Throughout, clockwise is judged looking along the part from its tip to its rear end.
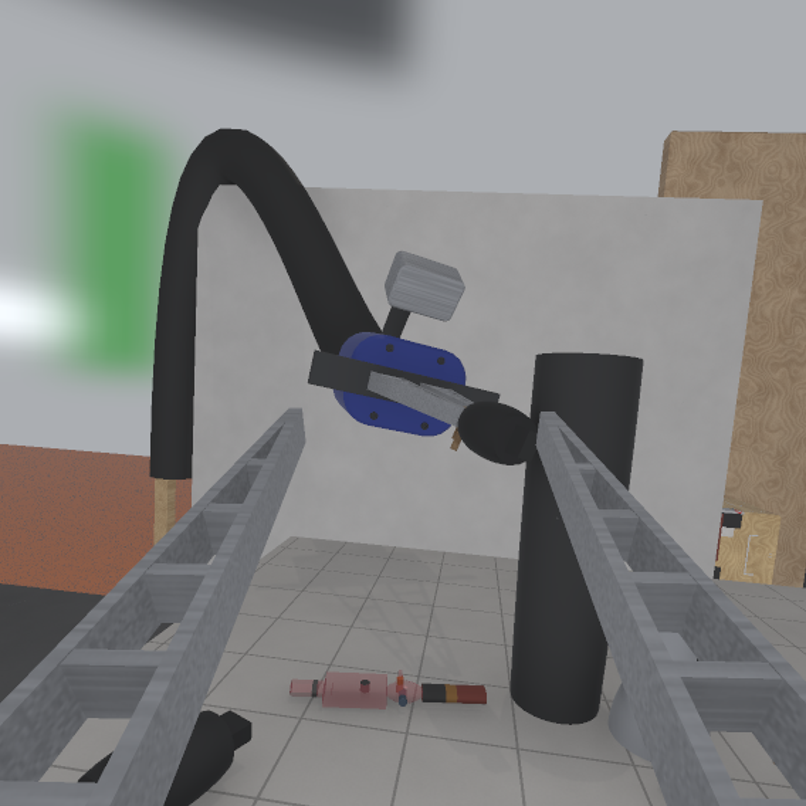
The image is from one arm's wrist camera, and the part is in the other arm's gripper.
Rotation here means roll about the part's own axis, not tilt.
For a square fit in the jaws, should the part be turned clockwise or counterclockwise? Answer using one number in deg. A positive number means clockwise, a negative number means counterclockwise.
-10

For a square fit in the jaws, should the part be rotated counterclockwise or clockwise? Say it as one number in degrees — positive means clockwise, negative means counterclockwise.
-10
